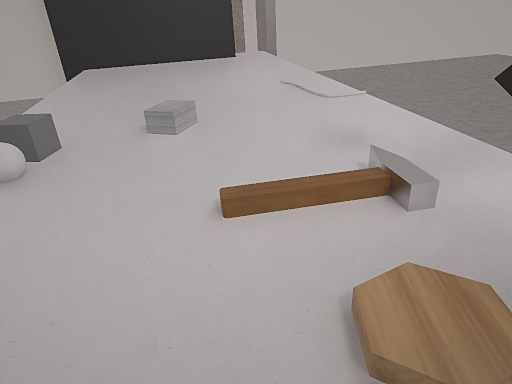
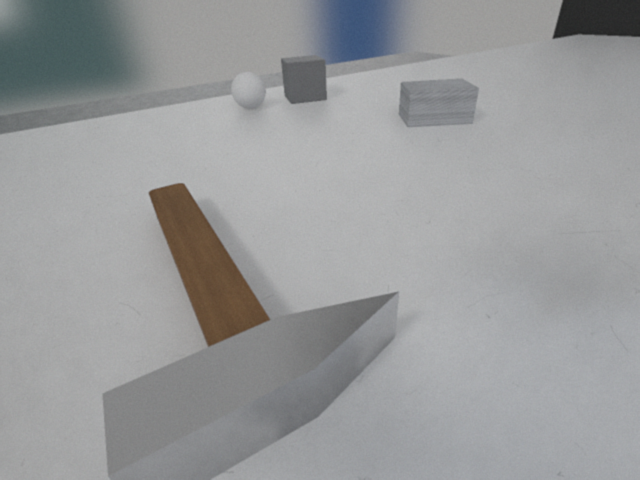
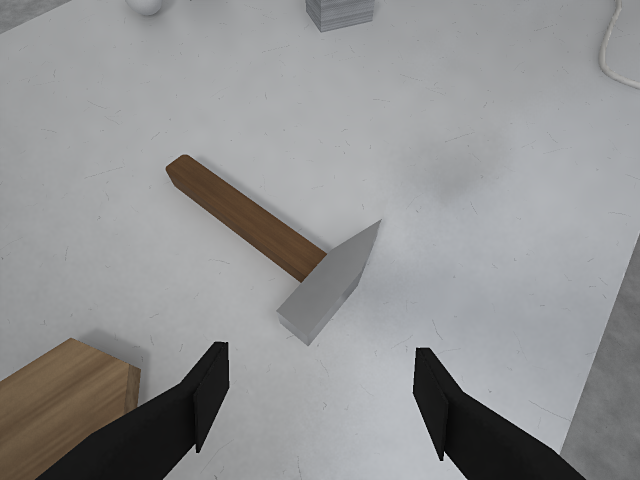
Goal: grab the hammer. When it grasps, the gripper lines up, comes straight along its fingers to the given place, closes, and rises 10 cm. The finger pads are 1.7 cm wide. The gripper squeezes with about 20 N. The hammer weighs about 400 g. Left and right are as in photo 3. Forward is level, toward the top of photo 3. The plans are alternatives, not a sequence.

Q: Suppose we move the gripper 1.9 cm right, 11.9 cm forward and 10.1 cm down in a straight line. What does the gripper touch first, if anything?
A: The hammer

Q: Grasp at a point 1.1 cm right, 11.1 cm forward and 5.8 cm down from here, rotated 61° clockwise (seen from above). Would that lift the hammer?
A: No.

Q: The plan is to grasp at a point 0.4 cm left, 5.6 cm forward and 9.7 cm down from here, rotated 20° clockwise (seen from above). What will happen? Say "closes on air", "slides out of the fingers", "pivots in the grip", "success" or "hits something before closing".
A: success

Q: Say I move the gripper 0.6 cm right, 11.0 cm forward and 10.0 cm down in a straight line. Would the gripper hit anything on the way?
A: Yes.

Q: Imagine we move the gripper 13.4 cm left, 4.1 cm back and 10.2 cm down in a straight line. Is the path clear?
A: No.
